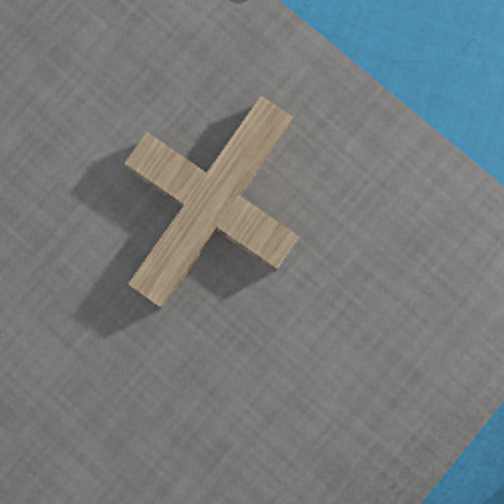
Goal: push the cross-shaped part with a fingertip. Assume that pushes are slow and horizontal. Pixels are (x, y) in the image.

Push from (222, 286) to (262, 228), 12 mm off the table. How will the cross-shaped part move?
It slides, and turns counterclockwise by about 20° (seen from above).
